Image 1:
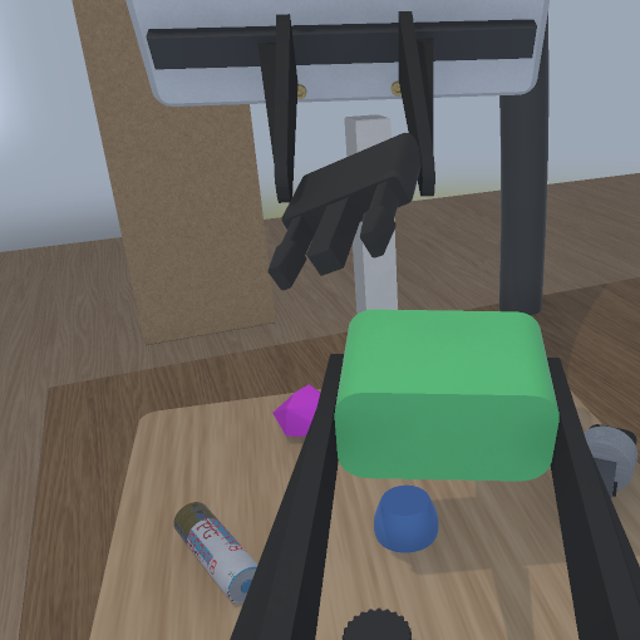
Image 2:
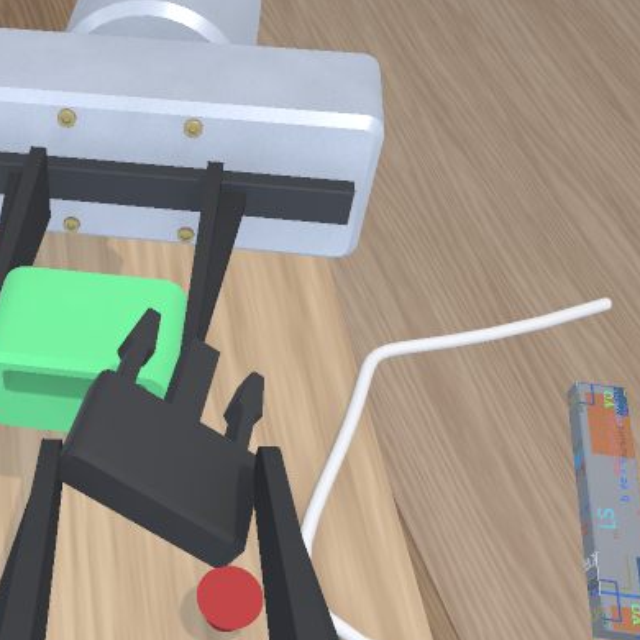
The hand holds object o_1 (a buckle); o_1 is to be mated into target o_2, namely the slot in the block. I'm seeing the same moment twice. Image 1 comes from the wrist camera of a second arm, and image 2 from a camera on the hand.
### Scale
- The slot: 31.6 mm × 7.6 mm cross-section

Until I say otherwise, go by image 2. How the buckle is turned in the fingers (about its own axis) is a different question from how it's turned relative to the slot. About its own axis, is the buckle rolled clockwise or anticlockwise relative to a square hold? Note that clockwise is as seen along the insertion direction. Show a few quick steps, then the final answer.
Across its leading end, its midline runs from (141,317) to (256,387)
Square in the fingers, that would run from (133,340) to (268,364)
So it's rolled about 27° clockwise
Answer: Clockwise
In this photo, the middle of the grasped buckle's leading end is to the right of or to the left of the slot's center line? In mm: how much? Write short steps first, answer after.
Leading end at (199,352), slot at (74,389)
Gap along the axis ≈ 2.2 mm
Pushed straight in, it lands at (200,345)
Its miss has a component of 115.4 px to the right
Scale that way ≈ 4.82 px/mm
Offset = 115.4 / 4.82 = 23.9 mm
Answer: Right, 23.9 mm
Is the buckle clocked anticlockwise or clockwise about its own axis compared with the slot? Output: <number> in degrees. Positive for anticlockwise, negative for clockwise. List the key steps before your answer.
Across its leading end, its midline runs from (141,317) to (256,387)
Matched to the slot, that would run from (133,340) to (268,365)
So it's rolled about 27° clockwise
Answer: -27
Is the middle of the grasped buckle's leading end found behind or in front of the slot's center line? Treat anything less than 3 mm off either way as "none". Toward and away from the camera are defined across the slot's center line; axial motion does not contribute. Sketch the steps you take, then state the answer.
Image 2: leading end at (199,352), slot at (74,389)
Image 1: leading end at (324,262), slot at (441,333)
Let g be the gap along the axis, d the offset away from image 2's camera, and s the offset to the right in image 2
s ≈ 23.9 mm
In image 2 it looks -13.1 mm out along the axis: 0.74 g + 0.67 d - 0.06 s = -13.1
In image 1 it looks 16.1 mm out along the axis: 0.58 g - 0.81 d - 0.06 s = 16.1
Solving: g = 2.3 mm, d = -20.0 mm
Answer: In front
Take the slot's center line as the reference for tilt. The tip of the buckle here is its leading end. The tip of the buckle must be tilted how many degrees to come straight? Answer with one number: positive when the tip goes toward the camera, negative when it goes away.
+5°
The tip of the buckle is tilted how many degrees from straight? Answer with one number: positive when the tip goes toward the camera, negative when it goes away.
-5°
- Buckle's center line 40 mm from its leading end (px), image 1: (358,174)
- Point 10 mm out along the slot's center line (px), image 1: (441,309)
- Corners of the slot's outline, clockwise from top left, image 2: (1,369), (147,385), (146,409), (4,393)
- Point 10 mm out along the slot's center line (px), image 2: (65,423)
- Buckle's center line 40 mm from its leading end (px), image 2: (153,497)
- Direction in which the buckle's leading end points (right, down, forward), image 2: [0.26, -0.67, 0.69]
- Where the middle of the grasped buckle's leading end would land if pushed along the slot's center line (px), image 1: (323,267)
